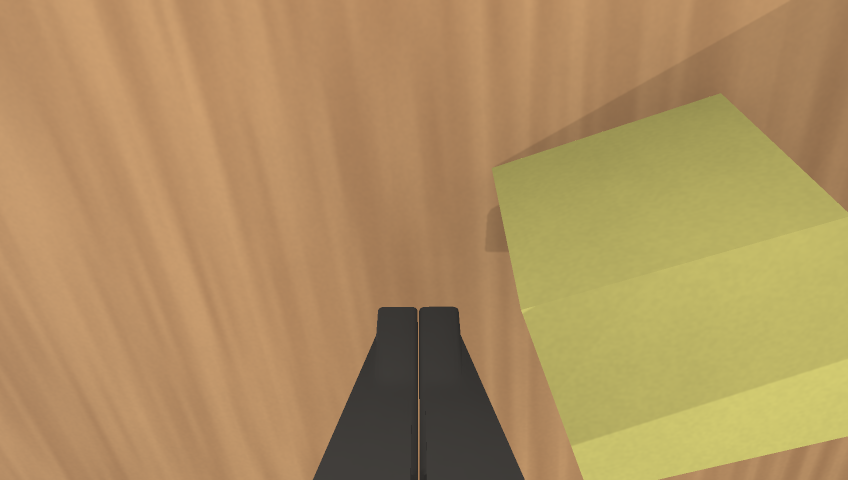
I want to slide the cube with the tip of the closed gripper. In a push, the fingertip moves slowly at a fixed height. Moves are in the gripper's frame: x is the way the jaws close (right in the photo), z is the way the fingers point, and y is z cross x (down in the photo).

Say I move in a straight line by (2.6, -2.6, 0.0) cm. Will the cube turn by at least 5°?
Yes.
